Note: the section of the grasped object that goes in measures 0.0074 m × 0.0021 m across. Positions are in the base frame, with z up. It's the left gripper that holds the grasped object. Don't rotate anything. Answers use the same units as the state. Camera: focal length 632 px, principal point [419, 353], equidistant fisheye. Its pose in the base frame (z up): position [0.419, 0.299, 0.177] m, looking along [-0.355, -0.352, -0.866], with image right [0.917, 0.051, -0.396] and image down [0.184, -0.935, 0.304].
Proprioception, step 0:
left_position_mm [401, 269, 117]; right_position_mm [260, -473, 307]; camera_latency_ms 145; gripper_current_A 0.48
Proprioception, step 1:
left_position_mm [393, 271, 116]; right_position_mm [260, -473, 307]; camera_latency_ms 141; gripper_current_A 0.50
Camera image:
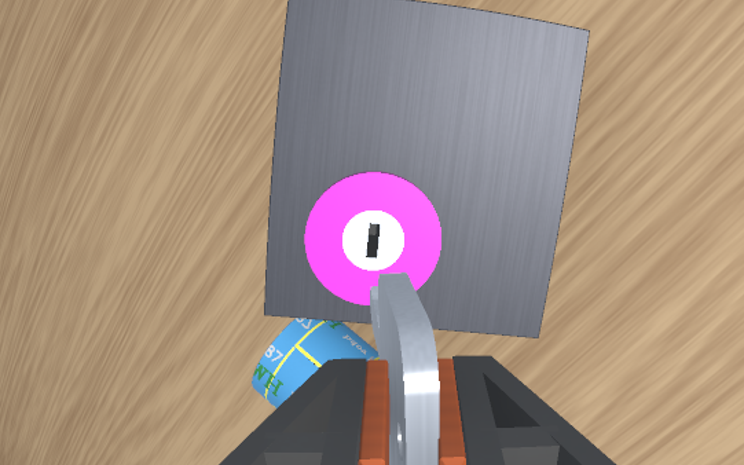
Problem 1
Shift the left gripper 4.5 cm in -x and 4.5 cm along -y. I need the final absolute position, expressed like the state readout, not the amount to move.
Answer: [348, 226, 116]
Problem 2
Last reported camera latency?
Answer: 141 ms
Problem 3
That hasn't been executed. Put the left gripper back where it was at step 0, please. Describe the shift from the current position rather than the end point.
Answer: [8, -2, 1]
